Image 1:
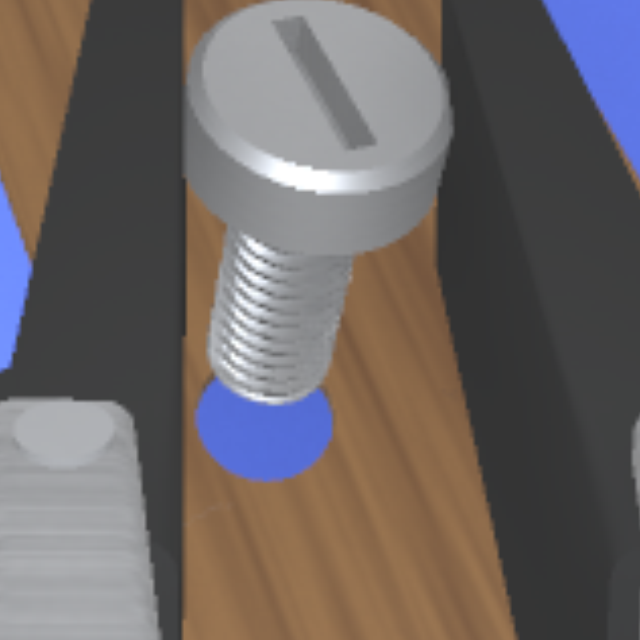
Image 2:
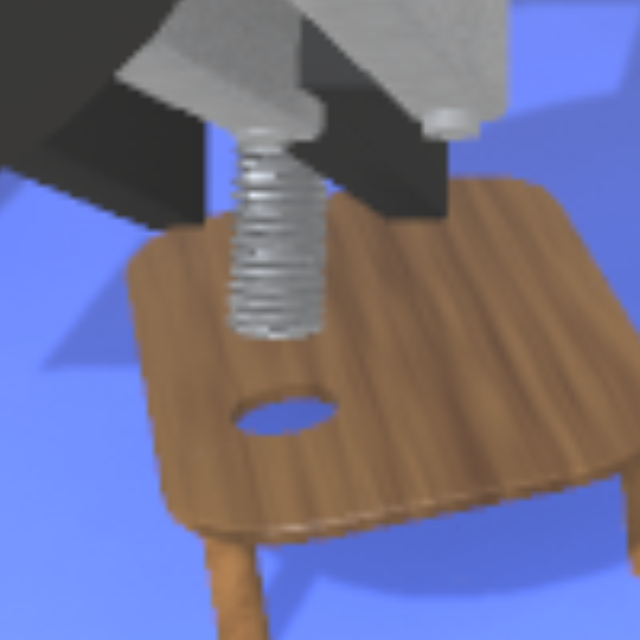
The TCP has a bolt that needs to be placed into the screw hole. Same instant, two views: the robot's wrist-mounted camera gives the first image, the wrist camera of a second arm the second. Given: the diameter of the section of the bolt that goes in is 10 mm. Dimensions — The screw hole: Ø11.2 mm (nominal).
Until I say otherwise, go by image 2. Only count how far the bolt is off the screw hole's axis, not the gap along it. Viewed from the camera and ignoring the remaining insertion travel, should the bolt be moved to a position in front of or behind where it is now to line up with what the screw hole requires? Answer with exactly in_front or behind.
in_front
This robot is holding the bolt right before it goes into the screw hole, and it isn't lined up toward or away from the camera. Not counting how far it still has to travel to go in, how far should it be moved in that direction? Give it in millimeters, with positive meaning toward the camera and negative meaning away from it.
+0.6 mm
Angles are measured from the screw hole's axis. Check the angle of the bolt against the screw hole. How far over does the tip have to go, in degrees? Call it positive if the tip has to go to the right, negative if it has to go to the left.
+9.8°
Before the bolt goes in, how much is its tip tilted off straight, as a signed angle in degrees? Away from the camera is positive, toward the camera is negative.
-9.6°
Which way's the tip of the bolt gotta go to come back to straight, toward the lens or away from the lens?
Away
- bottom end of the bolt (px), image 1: (267, 355)
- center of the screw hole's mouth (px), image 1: (264, 414)
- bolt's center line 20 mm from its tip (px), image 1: (302, 180)
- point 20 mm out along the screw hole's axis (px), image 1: (270, 297)
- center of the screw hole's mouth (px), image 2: (285, 409)
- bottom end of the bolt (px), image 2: (275, 327)
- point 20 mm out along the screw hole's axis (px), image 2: (260, 235)
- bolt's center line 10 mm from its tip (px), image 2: (279, 234)
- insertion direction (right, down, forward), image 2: [0.04, 0.93, 0.36]
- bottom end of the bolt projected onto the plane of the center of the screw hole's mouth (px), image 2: (286, 406)
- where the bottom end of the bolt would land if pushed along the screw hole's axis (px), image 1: (264, 406)
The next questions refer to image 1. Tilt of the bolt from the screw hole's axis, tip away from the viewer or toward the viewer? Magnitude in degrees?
12.5° toward
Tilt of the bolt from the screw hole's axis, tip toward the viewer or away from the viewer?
toward
